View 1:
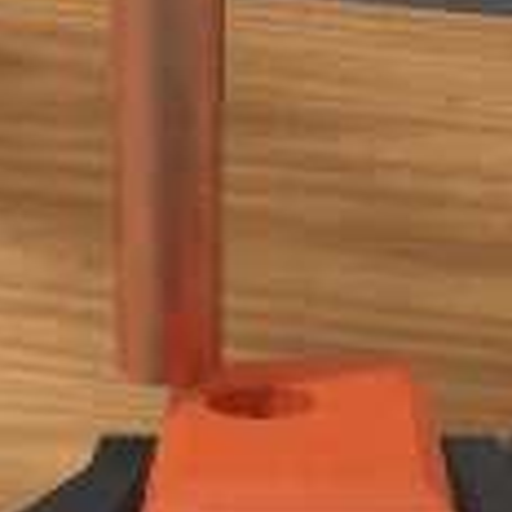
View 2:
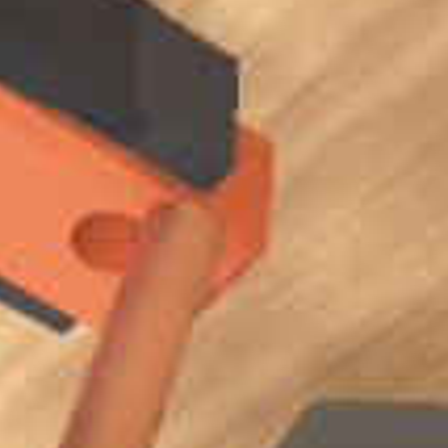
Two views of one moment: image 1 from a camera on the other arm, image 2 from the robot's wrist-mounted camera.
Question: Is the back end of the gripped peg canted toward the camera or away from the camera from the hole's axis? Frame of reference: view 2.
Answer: toward

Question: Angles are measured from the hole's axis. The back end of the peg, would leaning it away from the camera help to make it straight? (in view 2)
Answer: Yes

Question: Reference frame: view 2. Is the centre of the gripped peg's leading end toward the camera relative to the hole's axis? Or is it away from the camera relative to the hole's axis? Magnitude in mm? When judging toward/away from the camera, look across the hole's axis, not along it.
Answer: 5 mm toward
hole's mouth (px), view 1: (262, 402)
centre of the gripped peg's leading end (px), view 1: (169, 367)
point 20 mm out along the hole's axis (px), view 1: (261, 171)
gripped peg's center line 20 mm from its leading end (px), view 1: (168, 147)
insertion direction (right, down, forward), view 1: [0.00, 0.94, 0.34]
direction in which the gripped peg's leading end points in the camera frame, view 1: [-0.03, 0.88, 0.48]
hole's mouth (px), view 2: (110, 242)
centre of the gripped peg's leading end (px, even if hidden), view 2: (181, 230)
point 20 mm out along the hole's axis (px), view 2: (93, 363)
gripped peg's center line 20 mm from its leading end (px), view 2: (142, 341)
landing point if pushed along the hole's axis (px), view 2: (182, 219)
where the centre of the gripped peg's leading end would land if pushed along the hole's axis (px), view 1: (170, 388)

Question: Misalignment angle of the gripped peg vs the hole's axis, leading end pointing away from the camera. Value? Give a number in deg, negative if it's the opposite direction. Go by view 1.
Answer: 9

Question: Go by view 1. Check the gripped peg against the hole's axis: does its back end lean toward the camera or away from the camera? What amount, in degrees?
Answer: 9° toward
